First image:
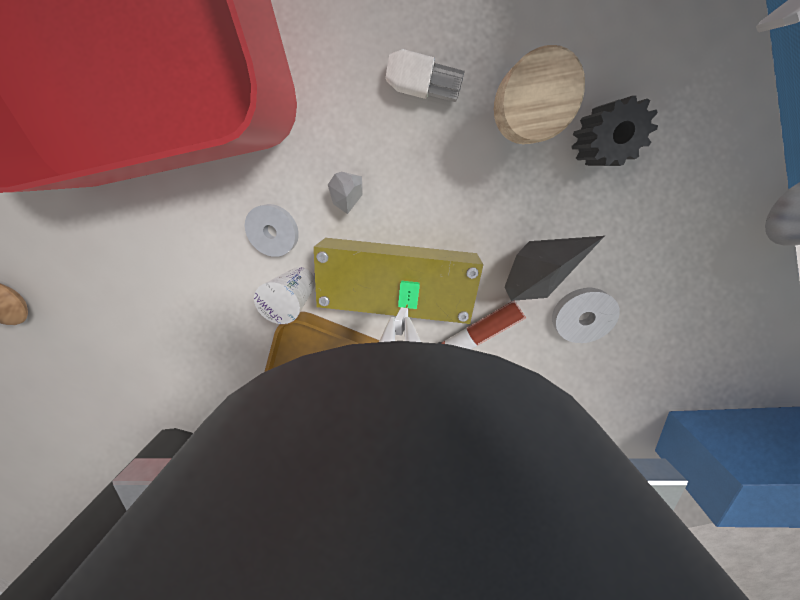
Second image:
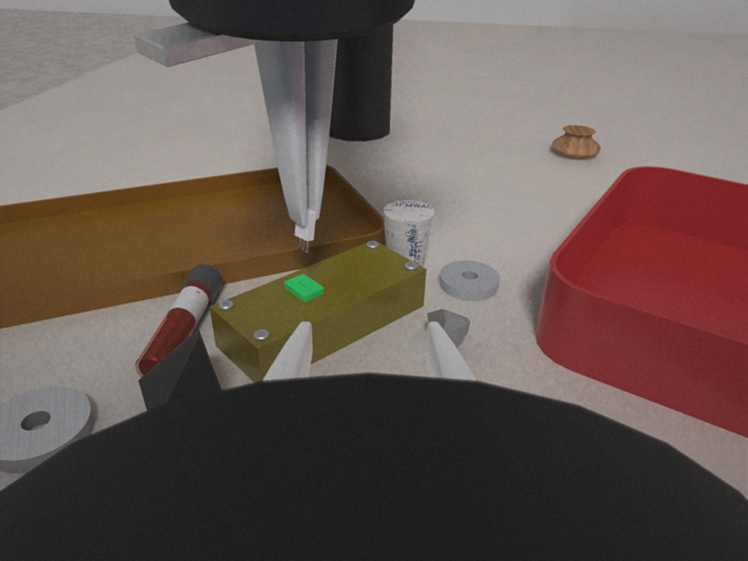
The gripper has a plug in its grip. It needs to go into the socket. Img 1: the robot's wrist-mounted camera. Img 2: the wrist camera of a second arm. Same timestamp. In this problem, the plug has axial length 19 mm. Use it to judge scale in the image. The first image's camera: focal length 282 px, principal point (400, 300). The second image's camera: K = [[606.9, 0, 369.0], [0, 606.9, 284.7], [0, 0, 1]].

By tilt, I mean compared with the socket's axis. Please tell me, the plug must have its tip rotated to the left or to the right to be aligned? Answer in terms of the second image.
To the right.
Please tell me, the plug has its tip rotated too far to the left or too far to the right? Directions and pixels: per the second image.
Too far to the left.
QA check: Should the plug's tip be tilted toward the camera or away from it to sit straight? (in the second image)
The tip should be tilted 7° away from the camera.
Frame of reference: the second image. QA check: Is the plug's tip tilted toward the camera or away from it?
The tip is tilted 7° toward the camera.
